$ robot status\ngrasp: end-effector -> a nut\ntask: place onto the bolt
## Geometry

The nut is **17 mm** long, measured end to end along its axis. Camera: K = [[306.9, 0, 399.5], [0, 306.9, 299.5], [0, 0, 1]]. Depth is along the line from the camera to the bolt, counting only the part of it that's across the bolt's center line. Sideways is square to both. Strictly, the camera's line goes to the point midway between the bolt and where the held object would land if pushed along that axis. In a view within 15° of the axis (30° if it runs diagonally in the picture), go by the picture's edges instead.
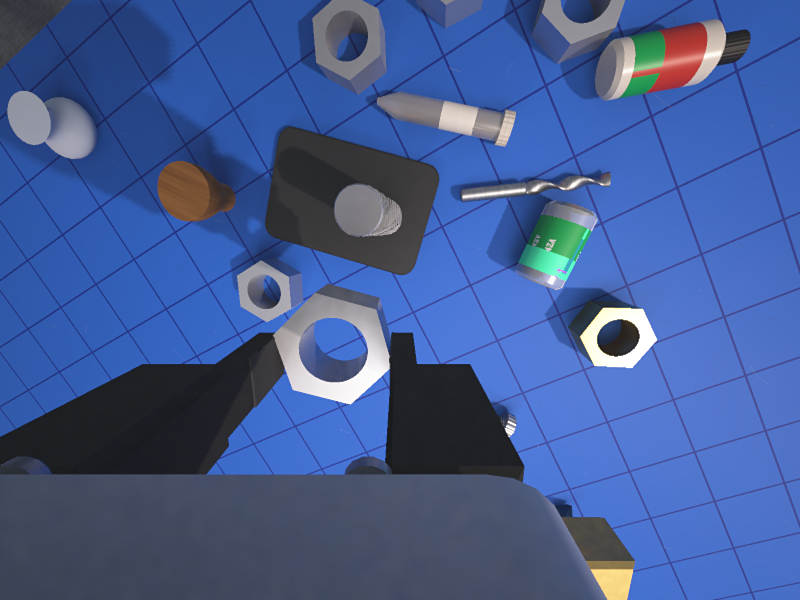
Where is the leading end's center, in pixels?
(343, 332)
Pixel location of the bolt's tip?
(357, 210)
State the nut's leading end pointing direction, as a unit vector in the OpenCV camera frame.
[0.00, -0.22, 0.98]
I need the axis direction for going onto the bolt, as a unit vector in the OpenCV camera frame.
[0.13, -0.22, 0.97]
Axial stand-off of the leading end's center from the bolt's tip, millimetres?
16.0 mm
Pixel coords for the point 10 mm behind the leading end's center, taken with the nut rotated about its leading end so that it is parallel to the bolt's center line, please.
(334, 342)
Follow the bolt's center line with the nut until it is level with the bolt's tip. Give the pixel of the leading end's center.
(355, 320)
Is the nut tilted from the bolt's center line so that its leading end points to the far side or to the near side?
Far side
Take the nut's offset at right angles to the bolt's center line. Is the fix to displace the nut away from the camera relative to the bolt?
No
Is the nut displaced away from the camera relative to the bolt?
Yes
